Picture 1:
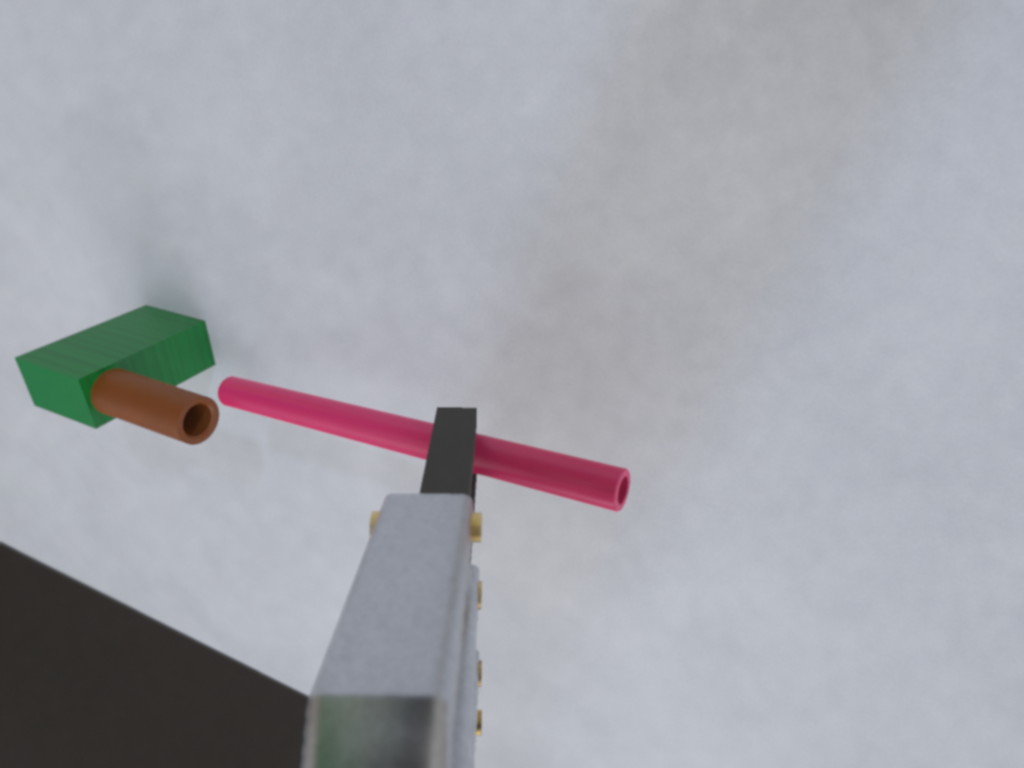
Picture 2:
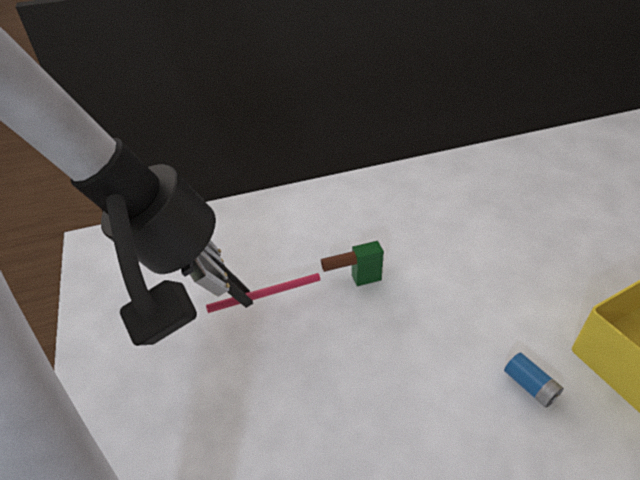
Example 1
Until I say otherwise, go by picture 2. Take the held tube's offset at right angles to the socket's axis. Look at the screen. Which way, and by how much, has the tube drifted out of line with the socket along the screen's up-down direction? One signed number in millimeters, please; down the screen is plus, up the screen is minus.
+11.7 mm

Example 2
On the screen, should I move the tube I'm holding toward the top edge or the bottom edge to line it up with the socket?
top

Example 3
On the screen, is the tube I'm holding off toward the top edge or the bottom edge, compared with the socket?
bottom

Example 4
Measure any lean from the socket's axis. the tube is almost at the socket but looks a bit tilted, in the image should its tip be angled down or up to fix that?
its tip should be angled down.

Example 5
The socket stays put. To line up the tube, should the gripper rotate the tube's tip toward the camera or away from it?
Rotate the tip 8° toward the camera.
